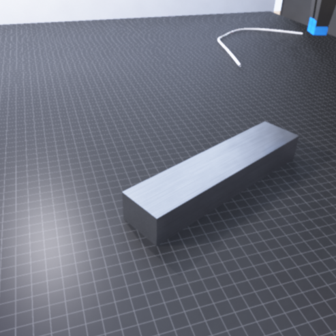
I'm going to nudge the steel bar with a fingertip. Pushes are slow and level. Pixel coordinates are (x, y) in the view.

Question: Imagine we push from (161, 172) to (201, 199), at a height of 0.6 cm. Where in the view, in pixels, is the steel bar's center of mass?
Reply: (220, 173)

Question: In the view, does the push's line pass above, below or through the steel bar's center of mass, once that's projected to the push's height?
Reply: Below it

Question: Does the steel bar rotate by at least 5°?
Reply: Yes
